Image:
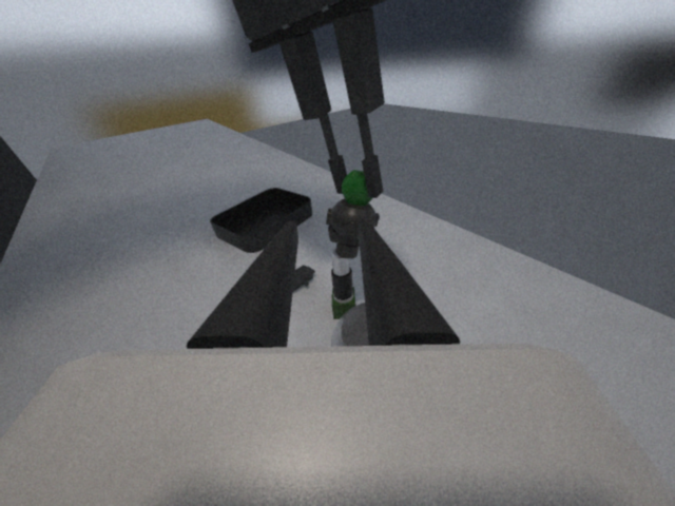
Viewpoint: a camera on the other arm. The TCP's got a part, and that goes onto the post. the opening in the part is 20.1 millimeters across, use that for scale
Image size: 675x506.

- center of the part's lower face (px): (346, 253)
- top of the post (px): (339, 251)
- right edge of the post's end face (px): (347, 251)
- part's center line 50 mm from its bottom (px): (355, 206)
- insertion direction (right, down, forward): [0.06, 0.78, 0.63]
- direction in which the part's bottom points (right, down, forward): [-0.15, 0.86, 0.49]
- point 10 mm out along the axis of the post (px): (339, 244)
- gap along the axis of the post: 3.9 mm
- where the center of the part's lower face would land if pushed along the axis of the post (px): (346, 256)
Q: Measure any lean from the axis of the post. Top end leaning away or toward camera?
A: away
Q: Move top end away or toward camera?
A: toward
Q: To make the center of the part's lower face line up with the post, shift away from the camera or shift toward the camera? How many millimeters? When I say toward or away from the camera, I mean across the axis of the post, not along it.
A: away, 8.2 mm
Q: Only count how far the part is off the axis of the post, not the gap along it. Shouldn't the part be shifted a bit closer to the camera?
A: No
